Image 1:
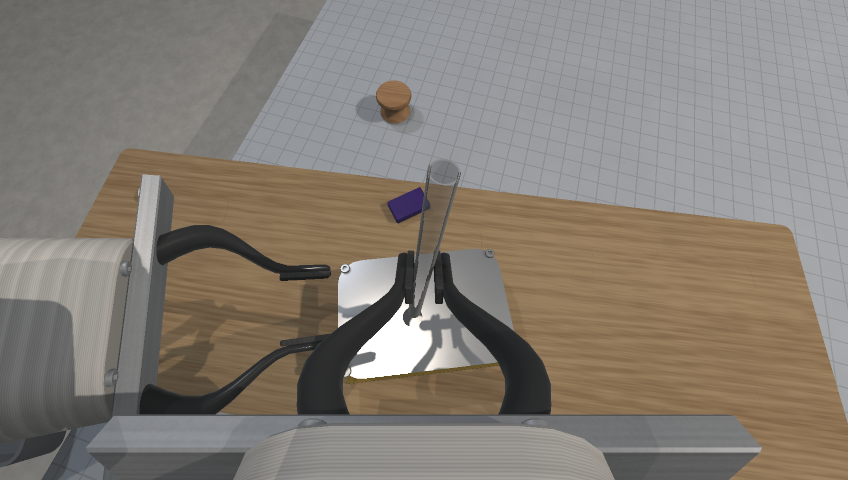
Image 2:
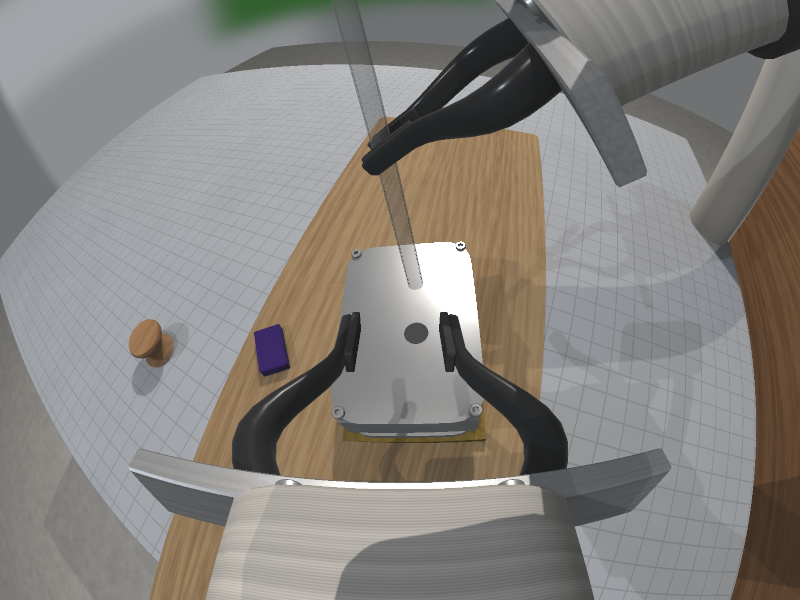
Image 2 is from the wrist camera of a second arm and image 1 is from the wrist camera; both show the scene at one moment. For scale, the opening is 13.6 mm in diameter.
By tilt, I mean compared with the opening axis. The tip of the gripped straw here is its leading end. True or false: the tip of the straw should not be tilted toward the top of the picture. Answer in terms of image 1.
False
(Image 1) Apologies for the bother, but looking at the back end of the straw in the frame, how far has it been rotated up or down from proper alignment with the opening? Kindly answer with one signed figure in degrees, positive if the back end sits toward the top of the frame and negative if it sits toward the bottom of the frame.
+4°
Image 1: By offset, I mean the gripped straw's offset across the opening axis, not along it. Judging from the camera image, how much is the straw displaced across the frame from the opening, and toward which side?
3 mm toward the right
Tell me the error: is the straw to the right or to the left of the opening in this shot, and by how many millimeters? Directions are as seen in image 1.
To the right, 3 millimeters
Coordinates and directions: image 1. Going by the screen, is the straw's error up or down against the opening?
The error is down on the screen.
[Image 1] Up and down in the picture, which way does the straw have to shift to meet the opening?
Up
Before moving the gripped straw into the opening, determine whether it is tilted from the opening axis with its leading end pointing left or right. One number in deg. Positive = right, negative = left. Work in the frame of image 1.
-5
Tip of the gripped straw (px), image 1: [414, 311]
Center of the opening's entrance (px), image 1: [412, 316]
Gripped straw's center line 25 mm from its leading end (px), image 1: [416, 299]
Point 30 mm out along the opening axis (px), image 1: [410, 309]
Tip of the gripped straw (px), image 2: [415, 284]
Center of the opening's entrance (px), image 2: [416, 333]
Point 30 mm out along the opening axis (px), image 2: [410, 303]
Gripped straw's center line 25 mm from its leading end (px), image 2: [406, 243]
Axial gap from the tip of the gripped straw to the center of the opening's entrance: 42 mm
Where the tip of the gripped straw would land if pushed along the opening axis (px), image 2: [423, 329]
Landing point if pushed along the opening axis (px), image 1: [416, 322]
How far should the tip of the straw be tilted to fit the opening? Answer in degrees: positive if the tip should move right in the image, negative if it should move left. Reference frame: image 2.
-2°
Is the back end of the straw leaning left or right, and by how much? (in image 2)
Left, 2°
